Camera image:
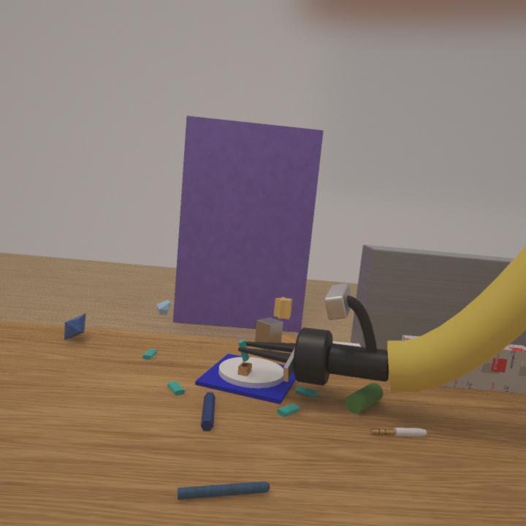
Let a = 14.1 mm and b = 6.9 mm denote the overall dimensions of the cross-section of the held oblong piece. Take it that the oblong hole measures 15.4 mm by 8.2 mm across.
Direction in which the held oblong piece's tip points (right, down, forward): [0.23, 0.96, 0.13]
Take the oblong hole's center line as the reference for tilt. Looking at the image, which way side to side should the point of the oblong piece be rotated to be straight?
Left
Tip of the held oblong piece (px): (246, 359)
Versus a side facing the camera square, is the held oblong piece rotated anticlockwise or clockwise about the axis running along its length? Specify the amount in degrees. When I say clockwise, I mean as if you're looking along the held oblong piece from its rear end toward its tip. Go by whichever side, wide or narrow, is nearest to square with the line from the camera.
Can't tell exactly from this view: probably between 41 degrees clockwise and 6 degrees anticlockwise. A closer look or another angle would help.
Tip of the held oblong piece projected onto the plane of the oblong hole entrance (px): (245, 364)
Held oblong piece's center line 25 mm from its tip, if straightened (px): (247, 342)
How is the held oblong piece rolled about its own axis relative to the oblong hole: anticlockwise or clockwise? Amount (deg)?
Hard to tell from this view: probably between 40 degrees clockwise and 6 degrees anticlockwise. A closer look or another angle would help.
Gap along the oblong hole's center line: 7.7 mm
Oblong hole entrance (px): (245, 364)
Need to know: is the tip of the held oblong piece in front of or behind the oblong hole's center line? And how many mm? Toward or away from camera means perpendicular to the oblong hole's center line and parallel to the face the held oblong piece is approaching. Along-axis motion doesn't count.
Unclear from this view: probably between 5.0 mm in front and 11.0 mm behind. A closer look or another angle would help.
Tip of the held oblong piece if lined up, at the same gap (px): (245, 359)
